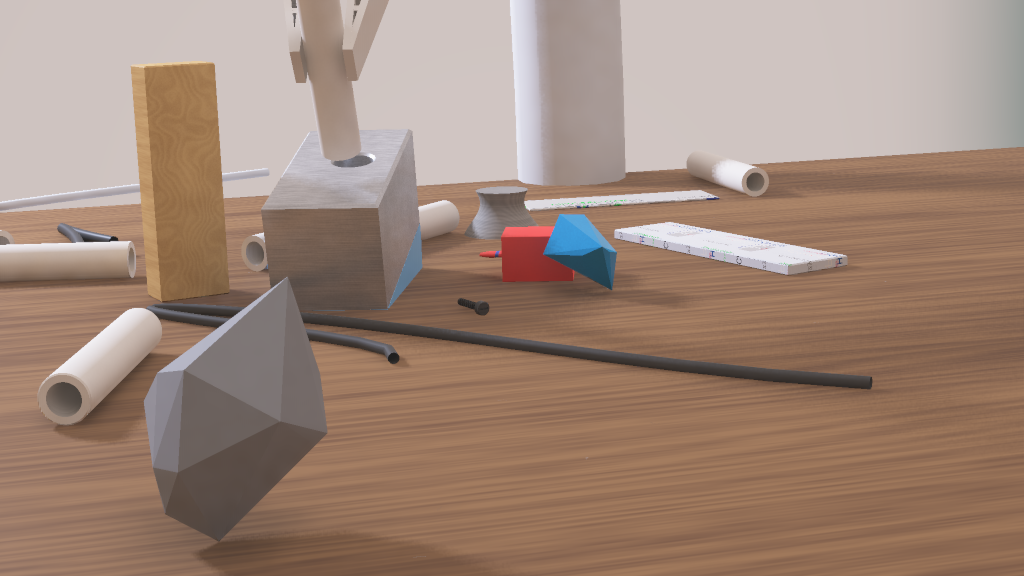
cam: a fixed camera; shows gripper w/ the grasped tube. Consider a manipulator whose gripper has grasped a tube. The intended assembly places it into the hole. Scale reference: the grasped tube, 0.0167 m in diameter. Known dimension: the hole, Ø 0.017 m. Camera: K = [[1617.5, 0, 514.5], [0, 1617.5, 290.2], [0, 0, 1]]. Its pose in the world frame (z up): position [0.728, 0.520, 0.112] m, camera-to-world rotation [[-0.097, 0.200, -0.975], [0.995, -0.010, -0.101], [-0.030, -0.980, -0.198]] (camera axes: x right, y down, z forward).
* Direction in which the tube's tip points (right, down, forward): [0.07, 0.79, 0.60]
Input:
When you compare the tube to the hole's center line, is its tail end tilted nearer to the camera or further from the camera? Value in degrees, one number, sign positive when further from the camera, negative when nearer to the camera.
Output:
-13
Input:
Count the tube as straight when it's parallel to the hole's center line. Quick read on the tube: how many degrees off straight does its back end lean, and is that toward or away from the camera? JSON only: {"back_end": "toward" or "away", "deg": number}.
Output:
{"back_end": "toward", "deg": 13}
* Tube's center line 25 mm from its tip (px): (332, 96)
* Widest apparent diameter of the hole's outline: 40 px
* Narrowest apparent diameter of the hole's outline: 13 px
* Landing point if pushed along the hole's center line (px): (343, 172)
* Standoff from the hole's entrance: 10 mm
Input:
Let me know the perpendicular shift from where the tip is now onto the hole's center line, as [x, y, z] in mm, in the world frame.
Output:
[-15.4, 1.1, 3.5]
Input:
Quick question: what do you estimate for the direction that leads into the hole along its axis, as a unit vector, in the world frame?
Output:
[-0.22, 0.00, -0.97]
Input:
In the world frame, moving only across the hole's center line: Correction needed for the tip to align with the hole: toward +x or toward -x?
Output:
-x
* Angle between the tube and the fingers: 78°
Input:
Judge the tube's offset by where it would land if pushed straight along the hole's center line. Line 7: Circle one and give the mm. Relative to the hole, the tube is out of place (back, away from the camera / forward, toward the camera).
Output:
Forward, toward the camera, 15 mm
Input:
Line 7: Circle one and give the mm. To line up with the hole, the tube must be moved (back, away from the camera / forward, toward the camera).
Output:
Back, away from the camera, 15 mm
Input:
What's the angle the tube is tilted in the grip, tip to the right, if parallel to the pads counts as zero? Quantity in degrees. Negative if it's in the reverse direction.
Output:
1
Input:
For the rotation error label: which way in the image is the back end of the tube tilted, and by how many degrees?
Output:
Left, 3°
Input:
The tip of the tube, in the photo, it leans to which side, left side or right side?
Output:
right
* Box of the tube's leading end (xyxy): [321, 138, 361, 160]
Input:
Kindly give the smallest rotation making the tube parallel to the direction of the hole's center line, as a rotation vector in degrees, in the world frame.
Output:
[0, -13, 0]
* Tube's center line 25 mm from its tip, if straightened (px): (335, 91)
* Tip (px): (341, 149)
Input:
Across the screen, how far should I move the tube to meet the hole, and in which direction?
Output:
4 mm to the right
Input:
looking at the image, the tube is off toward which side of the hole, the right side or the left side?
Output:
the left side
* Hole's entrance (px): (353, 159)
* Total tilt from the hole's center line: 13°
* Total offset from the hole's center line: 16 mm
